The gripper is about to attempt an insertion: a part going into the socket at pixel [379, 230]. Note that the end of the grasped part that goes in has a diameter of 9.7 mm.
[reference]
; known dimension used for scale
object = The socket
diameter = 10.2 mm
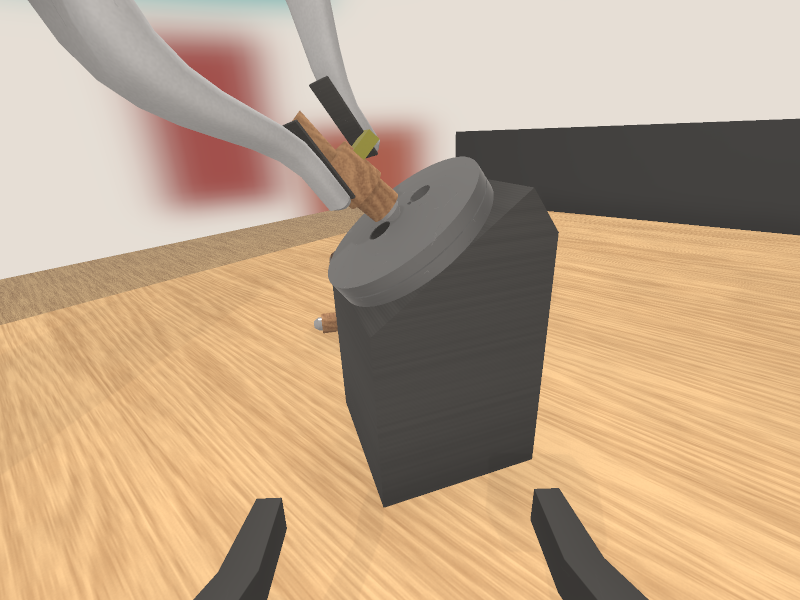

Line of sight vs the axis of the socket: 70.3°
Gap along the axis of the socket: 1 mm

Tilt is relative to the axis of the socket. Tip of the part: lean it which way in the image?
Left

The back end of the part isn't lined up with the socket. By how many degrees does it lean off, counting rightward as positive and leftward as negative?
-10.7°
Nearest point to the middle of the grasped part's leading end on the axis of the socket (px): (378, 229)
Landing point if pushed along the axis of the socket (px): (397, 217)
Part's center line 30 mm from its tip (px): (337, 167)
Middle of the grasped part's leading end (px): (396, 216)
